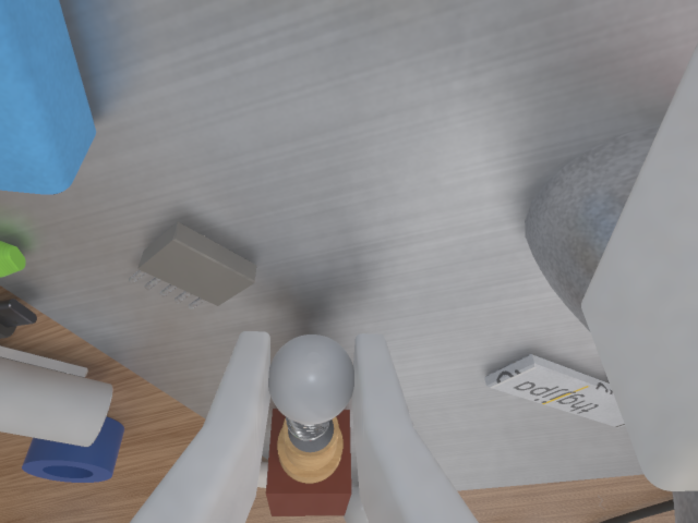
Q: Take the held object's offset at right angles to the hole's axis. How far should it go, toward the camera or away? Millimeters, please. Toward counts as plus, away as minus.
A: -1 mm
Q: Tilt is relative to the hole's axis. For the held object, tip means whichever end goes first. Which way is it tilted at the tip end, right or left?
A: left
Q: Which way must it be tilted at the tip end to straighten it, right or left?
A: right
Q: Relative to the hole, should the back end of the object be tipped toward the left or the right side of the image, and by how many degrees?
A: Toward the left side, 2 degrees
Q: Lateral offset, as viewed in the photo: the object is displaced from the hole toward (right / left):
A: Left
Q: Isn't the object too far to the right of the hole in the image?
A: No
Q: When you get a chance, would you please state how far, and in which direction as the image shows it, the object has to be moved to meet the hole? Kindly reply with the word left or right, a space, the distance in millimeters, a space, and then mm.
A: right 1 mm
